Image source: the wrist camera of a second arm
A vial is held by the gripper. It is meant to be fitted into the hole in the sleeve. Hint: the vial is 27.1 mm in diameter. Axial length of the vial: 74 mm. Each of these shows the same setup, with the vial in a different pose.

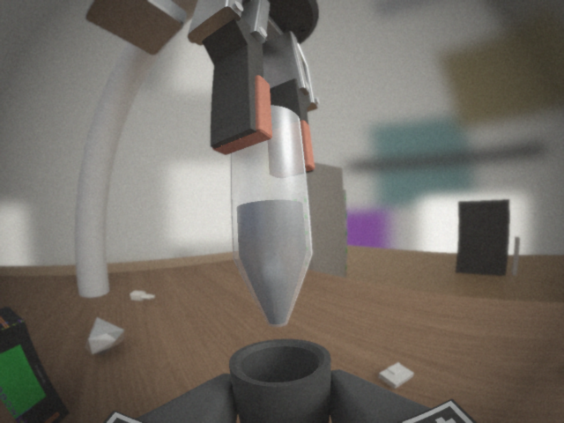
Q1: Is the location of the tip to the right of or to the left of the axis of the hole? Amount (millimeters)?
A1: Right, 0.2 mm

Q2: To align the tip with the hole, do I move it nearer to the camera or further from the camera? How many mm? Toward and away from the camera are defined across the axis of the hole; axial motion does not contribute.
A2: 0.0 mm

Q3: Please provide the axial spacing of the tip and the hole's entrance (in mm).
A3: 14.5 mm

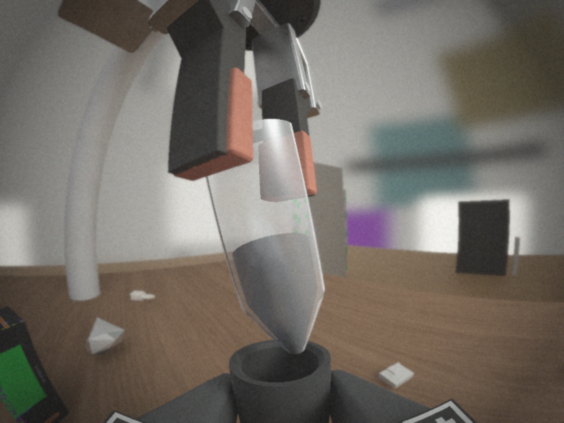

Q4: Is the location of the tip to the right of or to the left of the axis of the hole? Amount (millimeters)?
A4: Right, 6.2 mm

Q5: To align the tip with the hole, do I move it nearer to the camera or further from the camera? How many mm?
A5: Nearer, 1.2 mm

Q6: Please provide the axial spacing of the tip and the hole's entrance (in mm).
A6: 3.4 mm

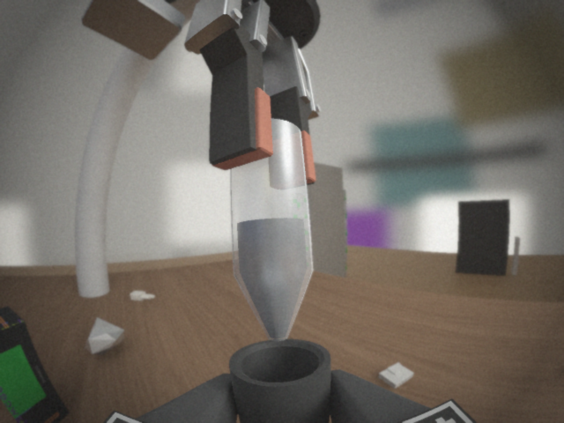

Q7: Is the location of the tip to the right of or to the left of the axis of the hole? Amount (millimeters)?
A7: 0.0 mm

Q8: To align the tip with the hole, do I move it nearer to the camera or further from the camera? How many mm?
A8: 0.0 mm

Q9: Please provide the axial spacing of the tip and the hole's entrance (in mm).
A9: 9.0 mm
